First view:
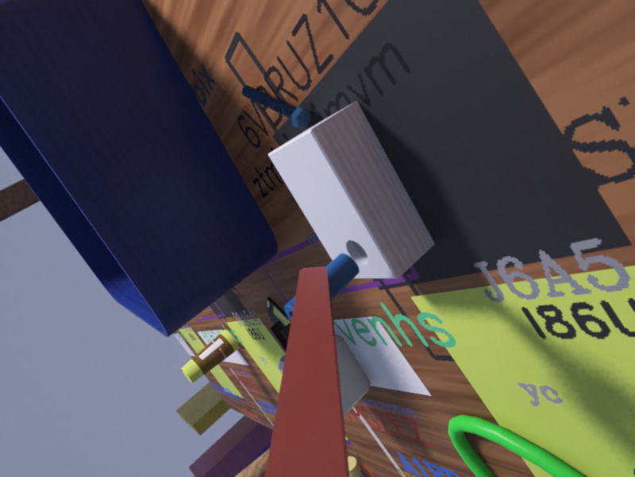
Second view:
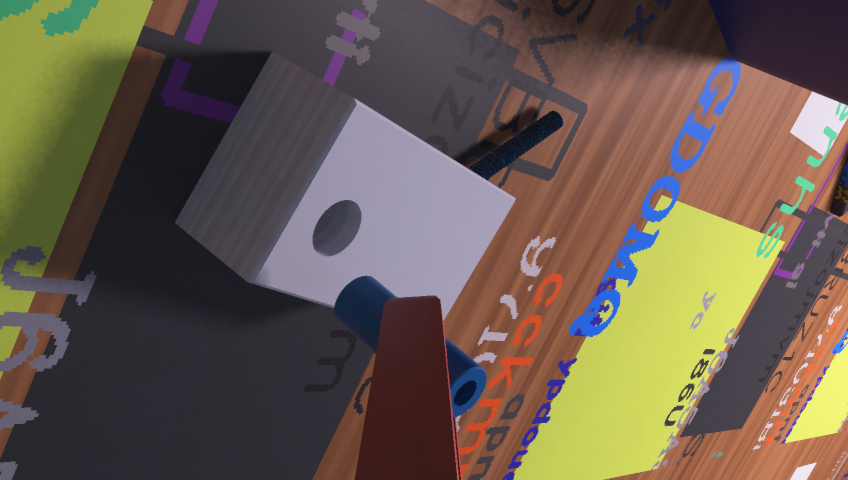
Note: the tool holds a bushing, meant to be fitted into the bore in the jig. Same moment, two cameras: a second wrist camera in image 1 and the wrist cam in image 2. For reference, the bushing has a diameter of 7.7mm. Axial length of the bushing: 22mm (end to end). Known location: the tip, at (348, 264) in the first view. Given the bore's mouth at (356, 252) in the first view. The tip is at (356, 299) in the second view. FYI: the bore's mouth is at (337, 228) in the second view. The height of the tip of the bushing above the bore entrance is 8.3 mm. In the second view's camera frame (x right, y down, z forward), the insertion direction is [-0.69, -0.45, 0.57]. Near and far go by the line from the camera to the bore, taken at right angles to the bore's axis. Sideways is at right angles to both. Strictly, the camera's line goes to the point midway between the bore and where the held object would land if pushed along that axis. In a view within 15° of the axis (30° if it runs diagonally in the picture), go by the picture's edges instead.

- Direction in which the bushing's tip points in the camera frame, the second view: [-0.64, -0.48, 0.60]
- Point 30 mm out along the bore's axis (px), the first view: (283, 314)
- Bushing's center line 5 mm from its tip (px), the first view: (337, 275)
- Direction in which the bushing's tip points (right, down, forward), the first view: [0.66, -0.58, 0.48]
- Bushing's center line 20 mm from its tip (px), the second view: (452, 382)
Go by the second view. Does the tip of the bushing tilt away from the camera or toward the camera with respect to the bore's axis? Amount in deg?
Away, 2°
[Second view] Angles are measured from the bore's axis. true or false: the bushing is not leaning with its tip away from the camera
false
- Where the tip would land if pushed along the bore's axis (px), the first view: (367, 247)
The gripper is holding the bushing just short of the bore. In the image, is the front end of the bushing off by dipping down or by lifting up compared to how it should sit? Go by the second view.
up
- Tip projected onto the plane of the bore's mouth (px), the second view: (318, 271)
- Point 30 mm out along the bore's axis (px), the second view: (492, 337)
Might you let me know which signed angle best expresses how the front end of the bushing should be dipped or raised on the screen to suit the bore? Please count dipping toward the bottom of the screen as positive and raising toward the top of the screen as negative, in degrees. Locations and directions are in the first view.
+3°
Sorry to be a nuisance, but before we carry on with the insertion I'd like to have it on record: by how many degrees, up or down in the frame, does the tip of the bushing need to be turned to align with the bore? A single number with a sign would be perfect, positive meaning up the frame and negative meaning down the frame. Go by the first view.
-3°
